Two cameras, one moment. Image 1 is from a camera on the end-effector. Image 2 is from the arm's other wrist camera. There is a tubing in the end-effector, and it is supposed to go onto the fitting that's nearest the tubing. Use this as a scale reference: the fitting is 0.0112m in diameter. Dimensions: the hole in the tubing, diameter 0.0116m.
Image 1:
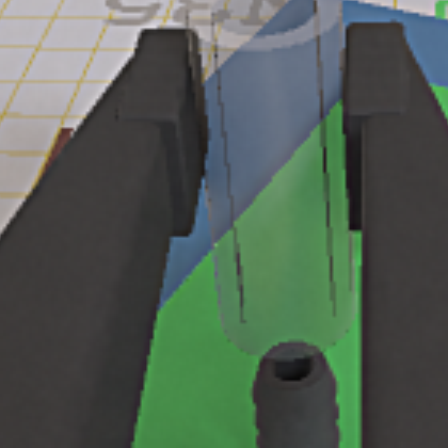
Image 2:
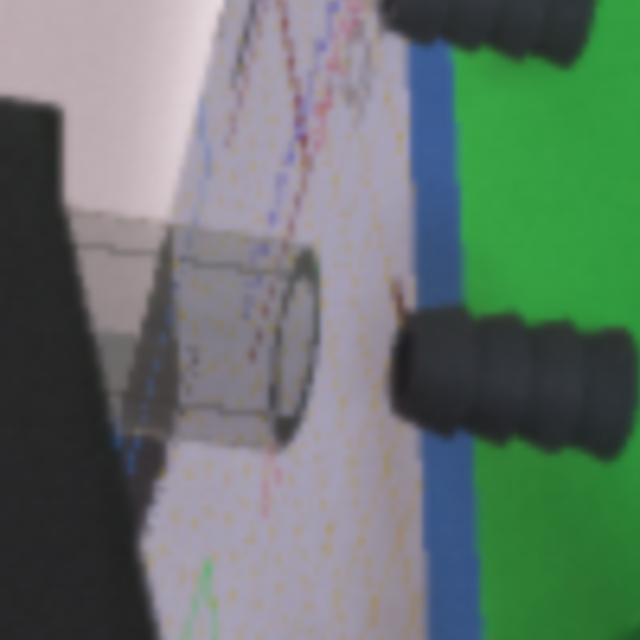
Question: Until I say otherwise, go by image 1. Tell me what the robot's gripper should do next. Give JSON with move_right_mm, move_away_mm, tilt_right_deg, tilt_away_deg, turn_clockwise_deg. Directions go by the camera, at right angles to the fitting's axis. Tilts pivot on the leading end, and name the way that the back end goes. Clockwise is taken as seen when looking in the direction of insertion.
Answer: {"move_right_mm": 0.0, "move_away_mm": 0.0, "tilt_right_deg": 0, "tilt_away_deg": 0, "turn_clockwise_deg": 0}
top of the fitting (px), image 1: [292, 365]
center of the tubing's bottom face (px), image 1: [288, 311]
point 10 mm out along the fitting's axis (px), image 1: [287, 306]
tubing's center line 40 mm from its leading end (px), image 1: [266, 37]
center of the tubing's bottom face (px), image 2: [294, 348]
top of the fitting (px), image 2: [403, 363]
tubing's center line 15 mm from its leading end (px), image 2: [111, 321]
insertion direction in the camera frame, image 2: [0.99, 0.15, 0.08]
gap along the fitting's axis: 9.1 mm
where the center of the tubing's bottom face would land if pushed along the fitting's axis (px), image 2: [403, 363]
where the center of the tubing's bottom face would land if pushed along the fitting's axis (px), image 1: [292, 365]
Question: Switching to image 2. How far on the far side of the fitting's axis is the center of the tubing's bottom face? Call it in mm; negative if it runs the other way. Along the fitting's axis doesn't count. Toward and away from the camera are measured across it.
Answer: 0.0
